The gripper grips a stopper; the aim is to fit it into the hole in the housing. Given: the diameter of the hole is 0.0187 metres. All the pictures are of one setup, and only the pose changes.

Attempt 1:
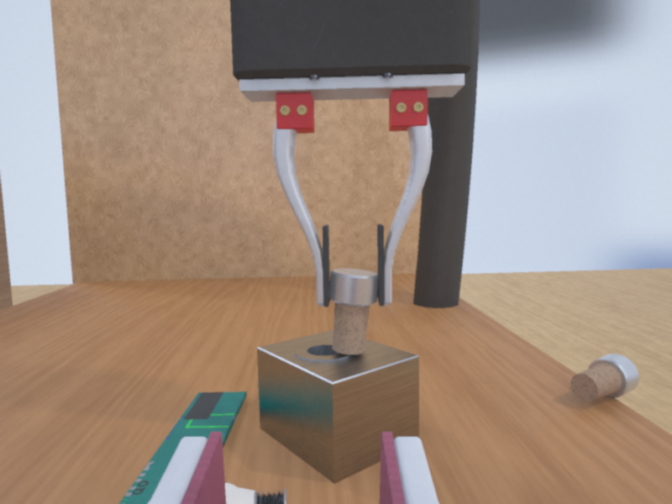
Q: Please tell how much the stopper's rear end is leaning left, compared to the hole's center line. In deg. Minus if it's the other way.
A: -6
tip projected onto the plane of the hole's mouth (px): (348, 351)
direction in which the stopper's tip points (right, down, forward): [-0.08, 0.99, 0.11]

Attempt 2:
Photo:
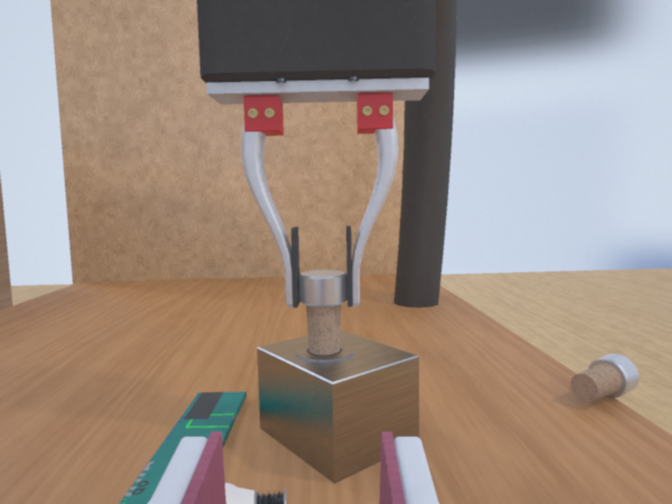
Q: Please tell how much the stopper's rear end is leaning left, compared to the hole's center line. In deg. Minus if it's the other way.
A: 0
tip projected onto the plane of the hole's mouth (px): (324, 350)
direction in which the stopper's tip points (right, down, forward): [0.02, 0.99, 0.11]

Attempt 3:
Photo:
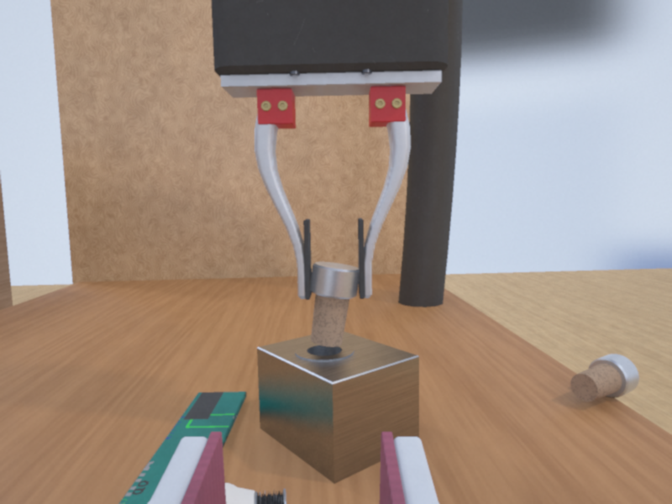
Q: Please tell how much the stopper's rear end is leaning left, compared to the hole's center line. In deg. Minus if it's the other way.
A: -9
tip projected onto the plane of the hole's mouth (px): (326, 349)
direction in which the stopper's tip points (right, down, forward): [-0.14, 0.99, 0.10]

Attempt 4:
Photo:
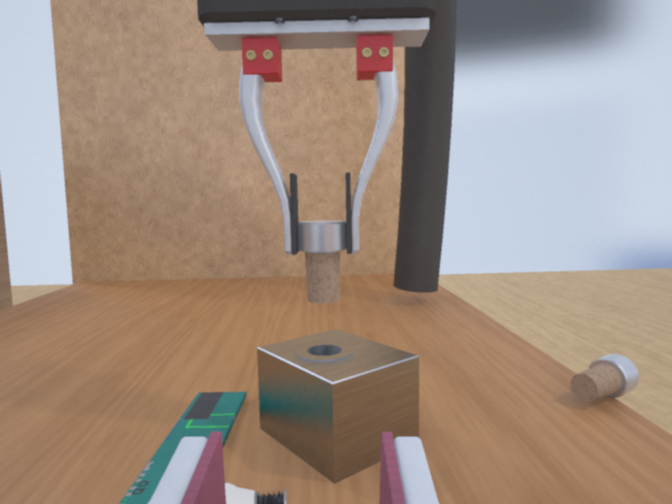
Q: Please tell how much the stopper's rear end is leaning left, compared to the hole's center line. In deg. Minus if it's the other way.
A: 0
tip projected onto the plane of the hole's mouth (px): (324, 350)
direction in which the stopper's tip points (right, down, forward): [0.02, 0.99, 0.11]

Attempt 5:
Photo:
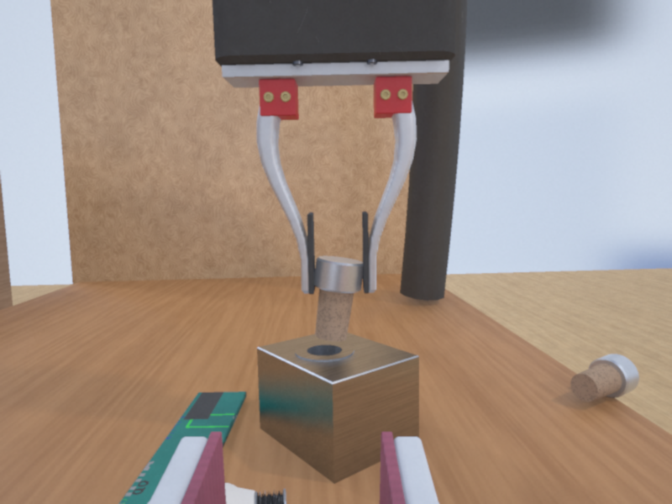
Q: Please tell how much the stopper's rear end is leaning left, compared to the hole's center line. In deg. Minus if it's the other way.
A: -8
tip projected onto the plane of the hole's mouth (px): (330, 350)
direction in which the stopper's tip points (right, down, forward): [-0.13, 0.99, 0.11]

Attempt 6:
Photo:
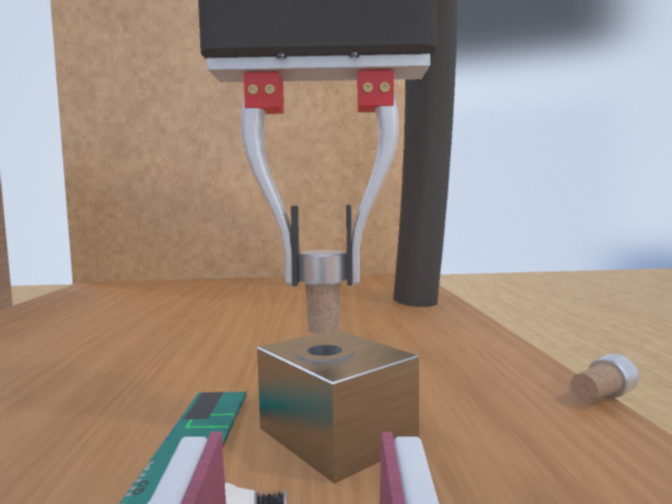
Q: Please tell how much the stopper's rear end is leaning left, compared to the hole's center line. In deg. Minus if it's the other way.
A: 0
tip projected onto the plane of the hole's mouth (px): (324, 350)
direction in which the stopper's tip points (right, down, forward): [0.01, 0.99, 0.11]

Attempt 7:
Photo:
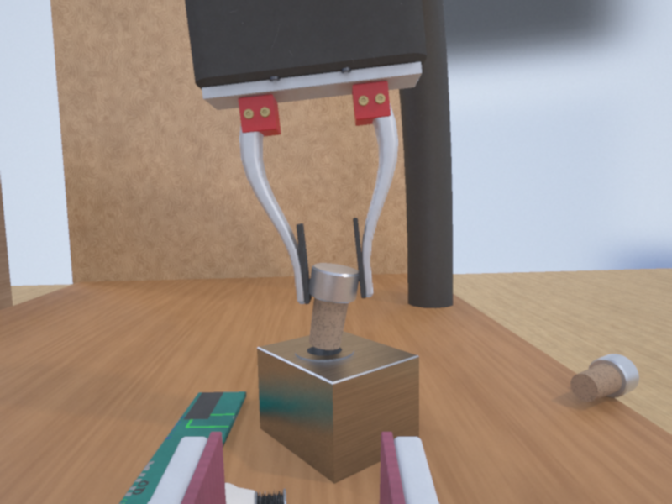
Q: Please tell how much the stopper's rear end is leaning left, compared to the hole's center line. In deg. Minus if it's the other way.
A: -10
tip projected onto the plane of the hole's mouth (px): (324, 350)
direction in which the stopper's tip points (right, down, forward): [-0.15, 0.97, 0.17]

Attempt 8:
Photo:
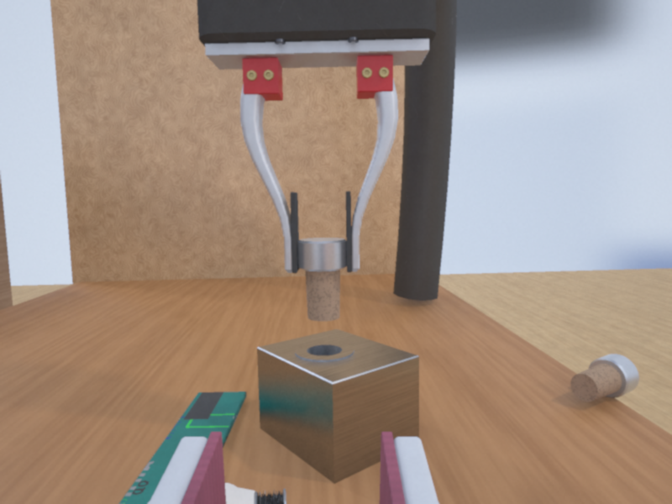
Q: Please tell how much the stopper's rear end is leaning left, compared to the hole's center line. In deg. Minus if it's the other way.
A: 0
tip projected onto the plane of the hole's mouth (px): (324, 350)
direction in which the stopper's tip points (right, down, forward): [0.02, 0.99, 0.11]
